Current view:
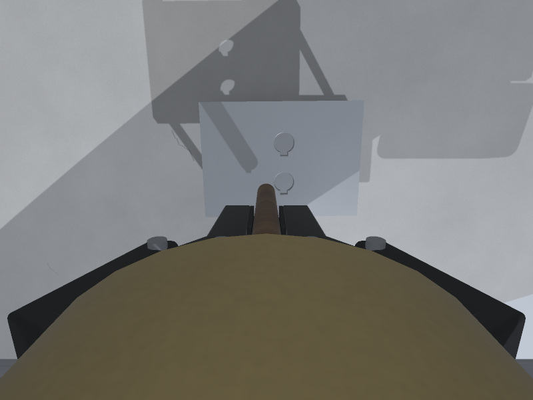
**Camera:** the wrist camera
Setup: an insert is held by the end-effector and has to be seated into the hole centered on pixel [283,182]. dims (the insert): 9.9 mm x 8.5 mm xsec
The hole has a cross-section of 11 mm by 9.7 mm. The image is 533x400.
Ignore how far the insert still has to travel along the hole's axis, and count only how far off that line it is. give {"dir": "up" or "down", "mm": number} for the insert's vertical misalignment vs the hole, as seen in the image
{"dir": "down", "mm": 3.1}
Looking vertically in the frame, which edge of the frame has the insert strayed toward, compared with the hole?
The bottom edge
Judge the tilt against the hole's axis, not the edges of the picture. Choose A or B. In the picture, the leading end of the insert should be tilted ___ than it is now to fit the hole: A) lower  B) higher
B
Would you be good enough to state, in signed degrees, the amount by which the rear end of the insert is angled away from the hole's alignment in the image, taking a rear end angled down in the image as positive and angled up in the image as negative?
-2.8°
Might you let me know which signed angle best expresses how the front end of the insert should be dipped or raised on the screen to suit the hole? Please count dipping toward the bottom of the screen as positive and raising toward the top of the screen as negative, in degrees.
-2.8°
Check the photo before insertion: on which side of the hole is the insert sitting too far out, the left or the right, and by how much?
The left, 8.9 mm
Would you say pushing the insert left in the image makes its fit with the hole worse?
Yes
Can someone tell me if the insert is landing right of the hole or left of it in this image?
It's landing left of it.
